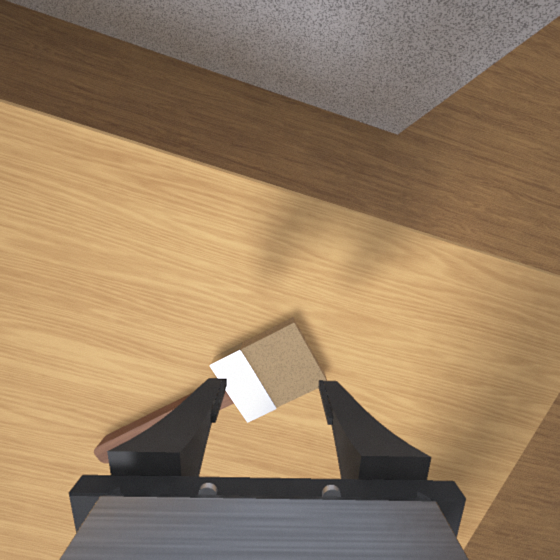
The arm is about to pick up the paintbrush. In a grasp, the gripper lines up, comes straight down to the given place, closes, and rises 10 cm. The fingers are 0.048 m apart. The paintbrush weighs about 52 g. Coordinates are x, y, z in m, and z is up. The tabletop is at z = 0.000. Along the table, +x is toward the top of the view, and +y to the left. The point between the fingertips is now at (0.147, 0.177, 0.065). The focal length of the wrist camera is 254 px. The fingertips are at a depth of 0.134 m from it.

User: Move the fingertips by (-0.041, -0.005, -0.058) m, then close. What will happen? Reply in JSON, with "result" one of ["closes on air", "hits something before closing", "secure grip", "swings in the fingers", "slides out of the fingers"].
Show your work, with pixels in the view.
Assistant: Open fingertips: (250, 381) and (310, 383)
Their height above the table: 0.007 m
Way in: a finger hits the paintbrush at (248, 388).
Answer: {"result": "hits something before closing"}

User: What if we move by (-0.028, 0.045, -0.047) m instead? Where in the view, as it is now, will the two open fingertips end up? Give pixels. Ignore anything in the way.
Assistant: (180, 376) and (245, 377)

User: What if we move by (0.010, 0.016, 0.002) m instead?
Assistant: (194, 366) and (288, 368)

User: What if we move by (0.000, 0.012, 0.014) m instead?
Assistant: (196, 399) and (297, 401)
